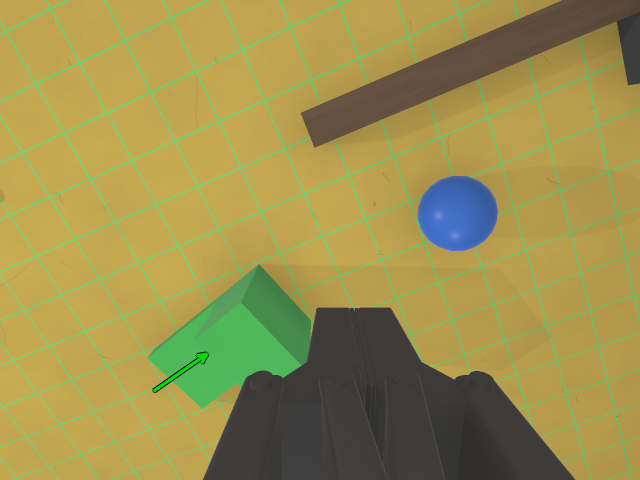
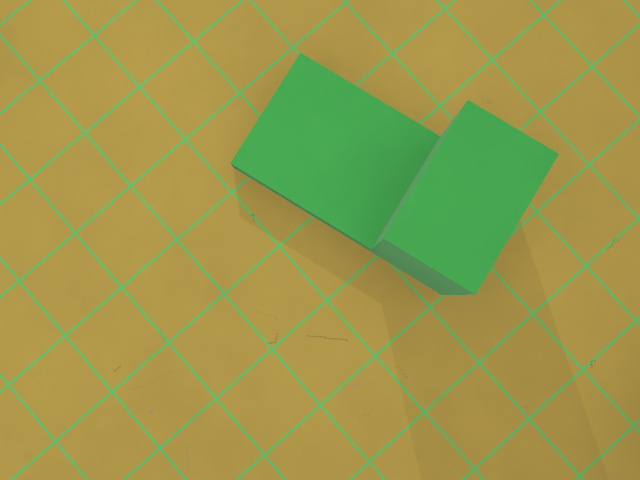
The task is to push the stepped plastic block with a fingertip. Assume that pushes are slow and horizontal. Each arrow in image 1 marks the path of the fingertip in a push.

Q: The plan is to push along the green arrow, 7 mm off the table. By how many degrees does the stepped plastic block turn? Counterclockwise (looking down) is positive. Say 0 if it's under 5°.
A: 0
